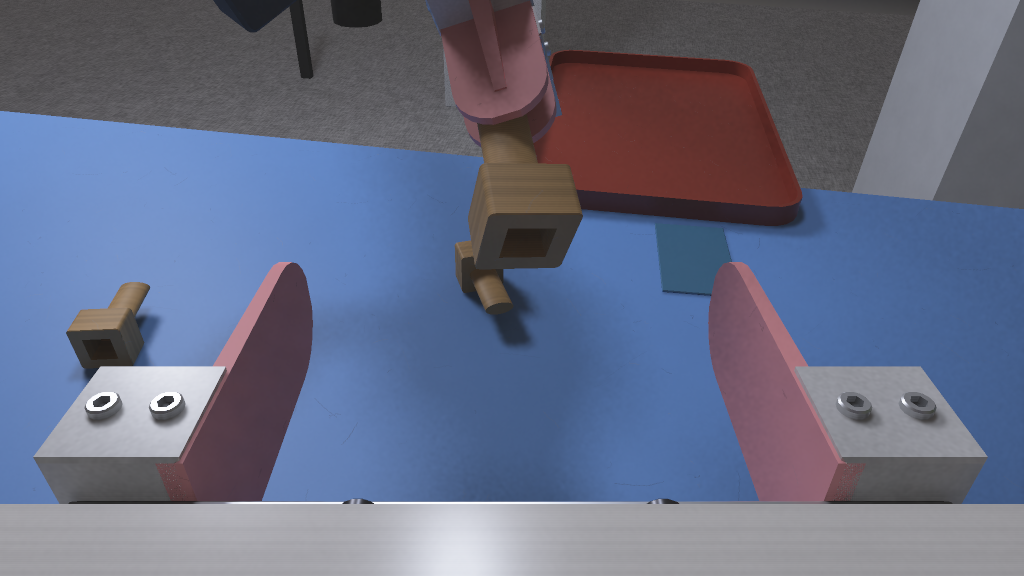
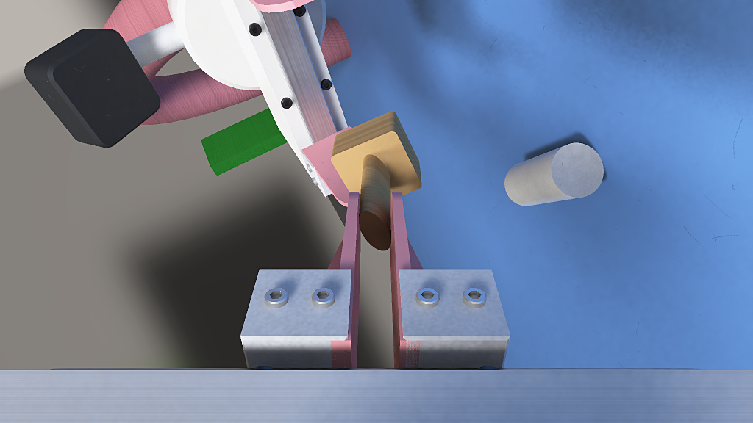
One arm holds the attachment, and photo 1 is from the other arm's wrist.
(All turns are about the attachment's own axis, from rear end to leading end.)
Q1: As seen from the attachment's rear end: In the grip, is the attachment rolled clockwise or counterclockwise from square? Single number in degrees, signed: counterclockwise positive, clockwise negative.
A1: 26
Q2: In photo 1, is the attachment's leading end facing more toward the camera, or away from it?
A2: Toward
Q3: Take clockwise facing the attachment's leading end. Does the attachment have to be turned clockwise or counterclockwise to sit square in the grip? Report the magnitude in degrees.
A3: 26° counterclockwise
